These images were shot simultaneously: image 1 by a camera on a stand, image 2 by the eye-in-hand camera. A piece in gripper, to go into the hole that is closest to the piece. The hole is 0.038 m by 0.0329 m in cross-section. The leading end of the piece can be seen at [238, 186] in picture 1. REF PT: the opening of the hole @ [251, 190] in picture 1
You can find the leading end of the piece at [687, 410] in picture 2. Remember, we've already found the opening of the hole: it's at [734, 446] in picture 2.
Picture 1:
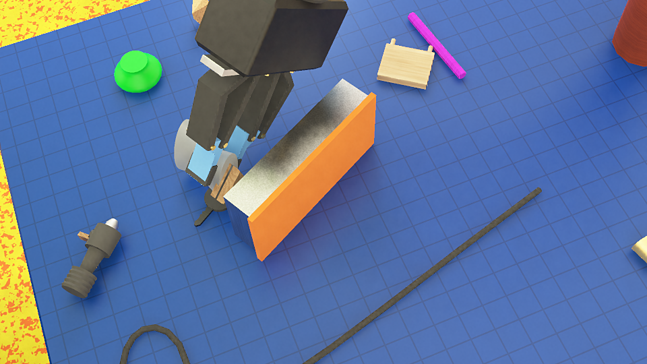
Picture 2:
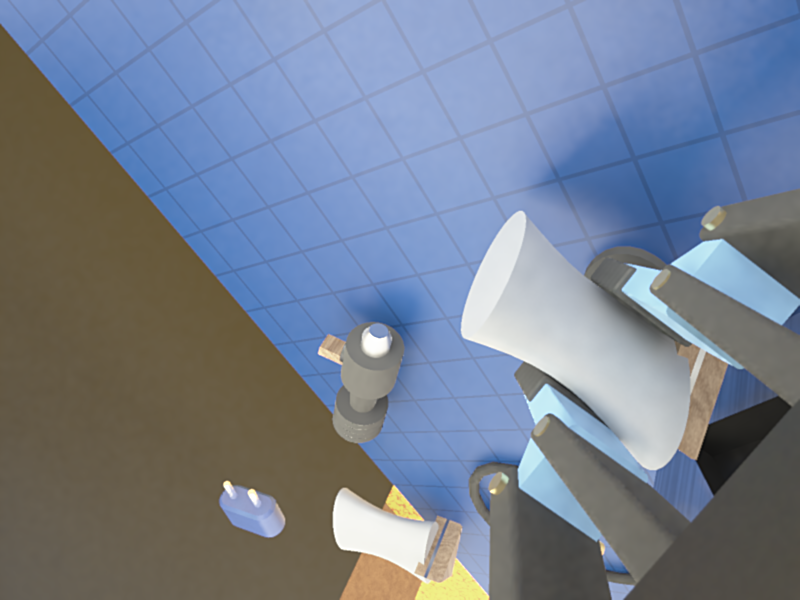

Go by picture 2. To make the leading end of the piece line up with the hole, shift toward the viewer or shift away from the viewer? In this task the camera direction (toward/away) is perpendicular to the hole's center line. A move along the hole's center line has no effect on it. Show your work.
Picture 2: tip at [687, 410], hole at [734, 446]
Picture 1: tip at [238, 186], hole at [251, 190]
Let g be the gap along the axis, d the offset away from picture 2's camera, and s the offset downward in picture 2
s ≈ -0.3 mm
In picture 2 it looks 13.3 mm out along the axis: 0.83 g + 0.56 d = 13.3
In picture 1 it looks 4.0 mm across the axis (down is positive): 0.88 d + 0.48 s = 4.0
Solving: g = 12.8 mm, d = 4.7 mm
Final answer: Toward

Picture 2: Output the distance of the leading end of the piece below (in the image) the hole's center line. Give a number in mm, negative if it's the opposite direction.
-0.3

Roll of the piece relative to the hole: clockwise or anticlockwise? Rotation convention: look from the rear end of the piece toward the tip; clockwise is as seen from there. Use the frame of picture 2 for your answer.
Anticlockwise
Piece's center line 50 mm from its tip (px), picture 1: [194, 152]
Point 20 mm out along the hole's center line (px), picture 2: [673, 401]
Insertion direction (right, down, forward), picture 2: [0.81, 0.58, 0.11]
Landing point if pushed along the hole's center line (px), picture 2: [725, 438]
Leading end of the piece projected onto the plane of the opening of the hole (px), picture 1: [249, 195]
